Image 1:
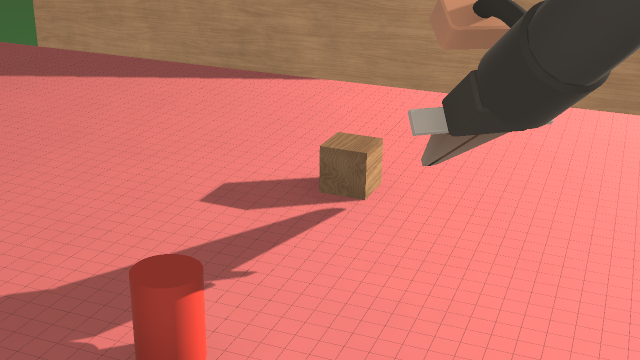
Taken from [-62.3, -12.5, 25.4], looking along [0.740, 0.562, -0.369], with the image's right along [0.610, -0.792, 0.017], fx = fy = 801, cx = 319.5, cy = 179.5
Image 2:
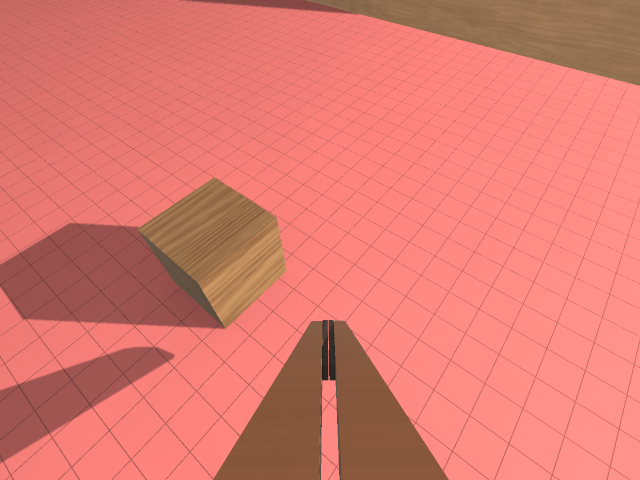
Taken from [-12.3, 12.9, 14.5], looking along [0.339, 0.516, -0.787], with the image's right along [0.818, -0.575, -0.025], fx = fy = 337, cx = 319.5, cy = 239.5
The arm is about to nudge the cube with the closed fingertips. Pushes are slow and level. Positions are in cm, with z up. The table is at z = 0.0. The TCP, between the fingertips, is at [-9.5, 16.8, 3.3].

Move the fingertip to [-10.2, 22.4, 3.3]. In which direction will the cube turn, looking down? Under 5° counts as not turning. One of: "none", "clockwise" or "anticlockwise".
anticlockwise

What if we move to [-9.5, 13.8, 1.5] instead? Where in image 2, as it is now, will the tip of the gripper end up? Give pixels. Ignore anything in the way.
[379, 415]

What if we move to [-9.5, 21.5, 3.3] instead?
[263, 242]

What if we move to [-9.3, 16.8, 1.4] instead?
[332, 343]

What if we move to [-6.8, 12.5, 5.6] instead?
[513, 359]

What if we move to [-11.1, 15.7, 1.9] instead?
[312, 392]

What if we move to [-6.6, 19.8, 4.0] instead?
[342, 224]

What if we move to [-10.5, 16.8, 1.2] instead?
[308, 362]

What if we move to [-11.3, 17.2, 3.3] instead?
[279, 347]
